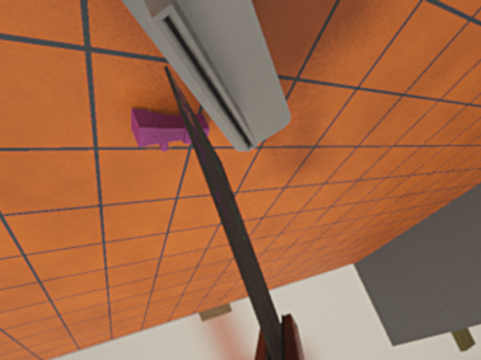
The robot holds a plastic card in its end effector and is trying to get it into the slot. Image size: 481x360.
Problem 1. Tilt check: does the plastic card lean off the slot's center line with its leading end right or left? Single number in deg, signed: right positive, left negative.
4
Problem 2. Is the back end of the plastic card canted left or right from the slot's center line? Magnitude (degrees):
4 degrees left
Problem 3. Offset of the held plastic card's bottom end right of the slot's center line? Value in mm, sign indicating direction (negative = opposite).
-8.9
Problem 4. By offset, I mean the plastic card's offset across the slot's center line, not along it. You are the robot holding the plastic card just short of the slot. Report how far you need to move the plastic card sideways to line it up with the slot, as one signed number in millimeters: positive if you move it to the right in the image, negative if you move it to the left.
+8.9 mm
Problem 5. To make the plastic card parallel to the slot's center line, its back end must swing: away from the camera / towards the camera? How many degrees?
10 degrees towards
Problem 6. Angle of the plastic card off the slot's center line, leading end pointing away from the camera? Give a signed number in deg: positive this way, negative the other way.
-10
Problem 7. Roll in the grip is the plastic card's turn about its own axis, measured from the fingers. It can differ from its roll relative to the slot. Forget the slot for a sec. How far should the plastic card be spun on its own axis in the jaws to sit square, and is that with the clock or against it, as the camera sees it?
10 degrees against the clock
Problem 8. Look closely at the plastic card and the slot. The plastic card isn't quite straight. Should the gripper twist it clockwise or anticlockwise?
anticlockwise
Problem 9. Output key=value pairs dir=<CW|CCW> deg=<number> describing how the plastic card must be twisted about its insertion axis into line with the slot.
dir=CCW deg=10
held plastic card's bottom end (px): (201, 128)
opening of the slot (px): (220, 101)
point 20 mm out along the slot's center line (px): (245, 155)
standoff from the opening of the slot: 5.9 mm
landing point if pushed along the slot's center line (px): (194, 112)
